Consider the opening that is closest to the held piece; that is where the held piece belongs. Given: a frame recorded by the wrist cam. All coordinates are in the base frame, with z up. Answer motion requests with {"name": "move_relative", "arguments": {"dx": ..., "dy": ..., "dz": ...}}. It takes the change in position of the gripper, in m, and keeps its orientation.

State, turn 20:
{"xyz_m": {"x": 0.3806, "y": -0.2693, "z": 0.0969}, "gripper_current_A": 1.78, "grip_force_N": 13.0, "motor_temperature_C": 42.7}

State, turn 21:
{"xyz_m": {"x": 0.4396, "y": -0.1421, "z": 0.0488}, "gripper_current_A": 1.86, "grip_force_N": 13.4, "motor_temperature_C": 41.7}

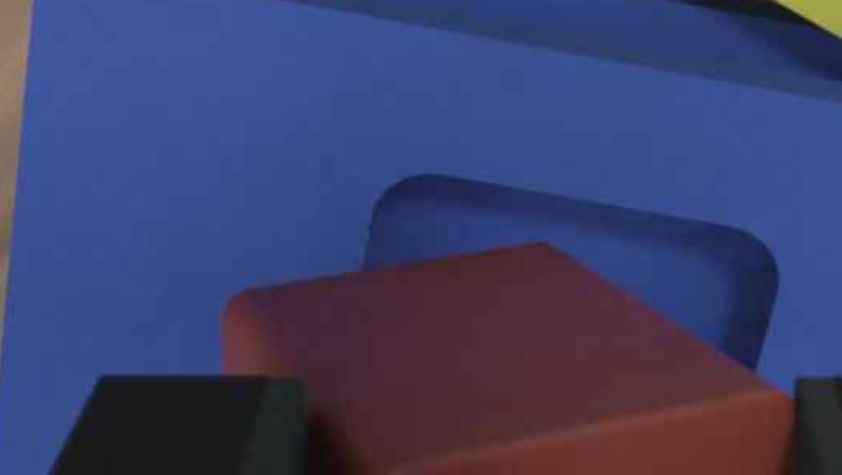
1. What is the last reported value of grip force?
13.4 N

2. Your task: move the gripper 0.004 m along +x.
{"name": "move_relative", "arguments": {"dx": 0.0040, "dy": 0.0000, "dz": 0.0000}}

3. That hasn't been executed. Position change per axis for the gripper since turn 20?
{"x": 0.0590, "y": 0.1272, "z": -0.0481}

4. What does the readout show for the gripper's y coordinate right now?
-0.1421 m
